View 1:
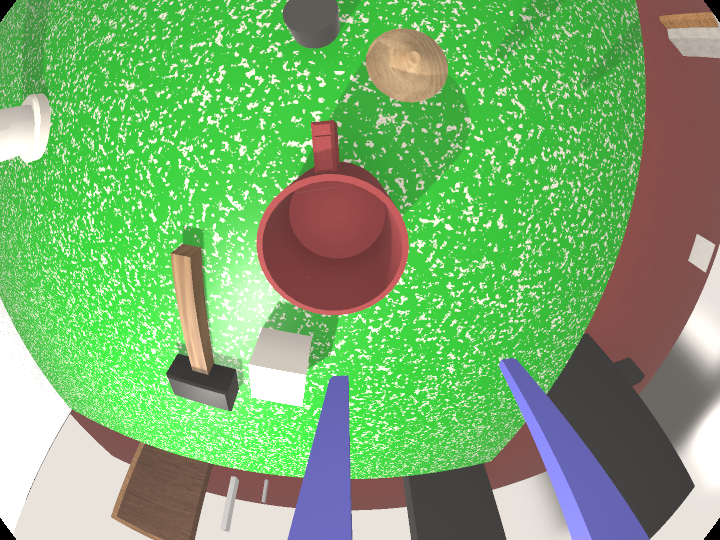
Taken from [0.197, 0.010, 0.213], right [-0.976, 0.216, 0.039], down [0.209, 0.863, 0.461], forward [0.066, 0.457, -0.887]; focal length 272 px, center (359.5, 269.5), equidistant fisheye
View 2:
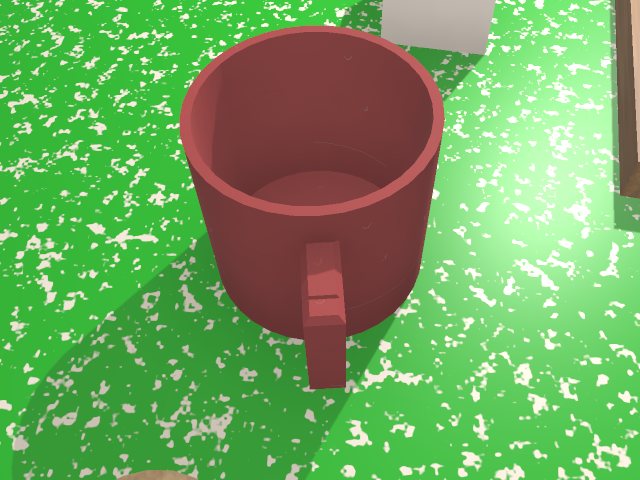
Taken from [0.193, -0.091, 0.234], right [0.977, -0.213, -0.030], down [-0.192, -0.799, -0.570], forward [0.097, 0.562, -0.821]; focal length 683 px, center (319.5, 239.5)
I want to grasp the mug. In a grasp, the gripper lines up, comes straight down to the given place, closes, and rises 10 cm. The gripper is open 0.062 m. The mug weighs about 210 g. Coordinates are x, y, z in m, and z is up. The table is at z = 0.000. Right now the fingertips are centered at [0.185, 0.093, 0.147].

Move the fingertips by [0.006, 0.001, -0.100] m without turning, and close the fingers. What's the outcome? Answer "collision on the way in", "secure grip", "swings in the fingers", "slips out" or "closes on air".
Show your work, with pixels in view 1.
Open fingertips: [340, 264] and [429, 261]
Their height above the table: 0.047 m
Way in: clear.
The fingers overlap it by 0.032 m from their tips.
Width at the pads: 0.008 m
Once gripped, the pads press on it head-on.
Weight: about 210 g
Center of mass: [334, 217], 0.044 m horizontally from the middle of where it's gripped
The pads can hold that.
Answer: secure grip

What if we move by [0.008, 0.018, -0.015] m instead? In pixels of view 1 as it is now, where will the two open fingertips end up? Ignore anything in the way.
[340, 379] and [468, 368]

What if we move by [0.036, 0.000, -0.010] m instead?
[266, 370] and [411, 367]

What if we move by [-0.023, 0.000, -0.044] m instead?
[392, 301] and [502, 294]

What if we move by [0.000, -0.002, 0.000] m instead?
[346, 374] and [500, 358]

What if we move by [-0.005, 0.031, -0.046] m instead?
[369, 348] and [471, 340]

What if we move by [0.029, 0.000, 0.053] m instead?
[254, 515] and [469, 507]

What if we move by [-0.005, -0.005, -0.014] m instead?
[356, 341] and [497, 329]

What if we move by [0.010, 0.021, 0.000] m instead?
[337, 410] and [474, 397]
